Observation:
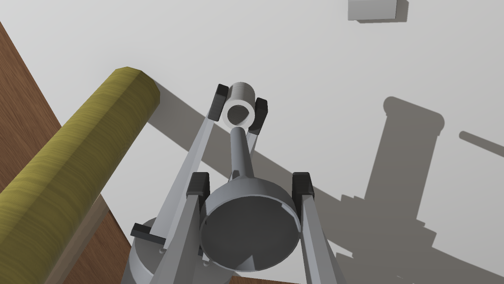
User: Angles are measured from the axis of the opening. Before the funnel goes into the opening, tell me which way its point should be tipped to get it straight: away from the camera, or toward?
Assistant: Away

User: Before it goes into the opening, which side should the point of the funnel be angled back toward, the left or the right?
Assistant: It should be angled back toward the right.

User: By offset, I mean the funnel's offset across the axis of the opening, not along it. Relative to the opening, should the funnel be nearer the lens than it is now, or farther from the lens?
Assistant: Nearer

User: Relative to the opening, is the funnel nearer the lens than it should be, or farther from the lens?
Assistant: Farther

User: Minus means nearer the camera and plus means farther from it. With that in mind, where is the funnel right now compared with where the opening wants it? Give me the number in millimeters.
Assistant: +2 mm
